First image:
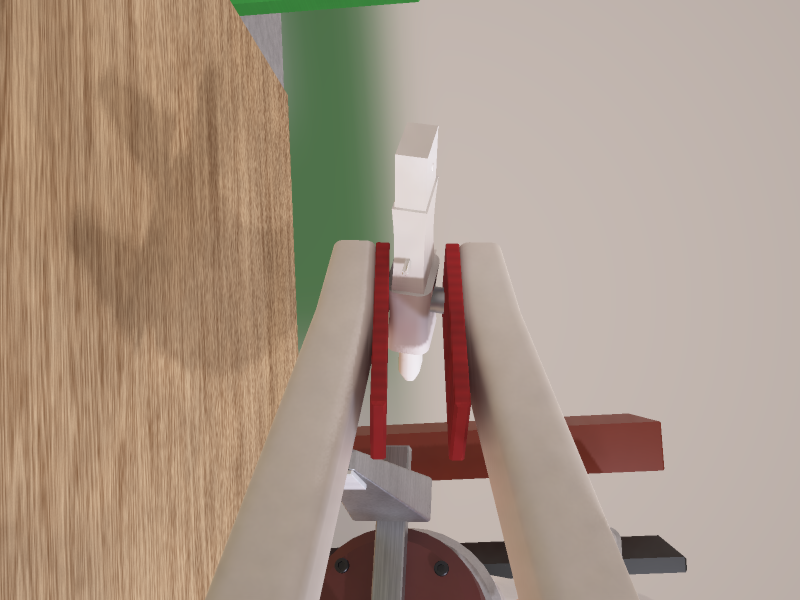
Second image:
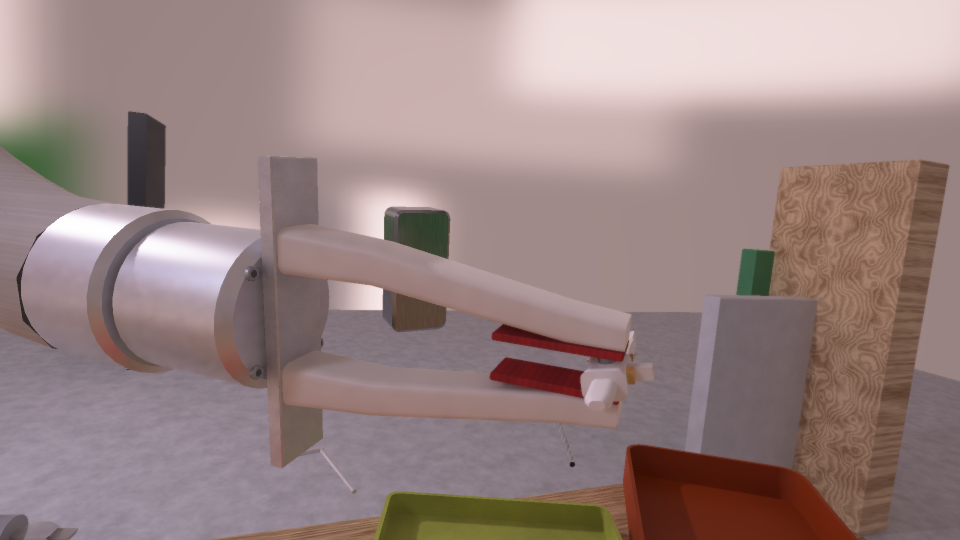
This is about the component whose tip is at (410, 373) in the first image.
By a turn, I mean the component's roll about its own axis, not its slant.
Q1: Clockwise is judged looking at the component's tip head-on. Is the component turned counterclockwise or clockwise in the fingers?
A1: Counterclockwise

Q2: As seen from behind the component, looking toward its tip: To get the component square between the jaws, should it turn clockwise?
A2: No

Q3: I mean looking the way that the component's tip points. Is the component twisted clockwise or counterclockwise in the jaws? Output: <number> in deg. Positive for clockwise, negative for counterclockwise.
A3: 11.6
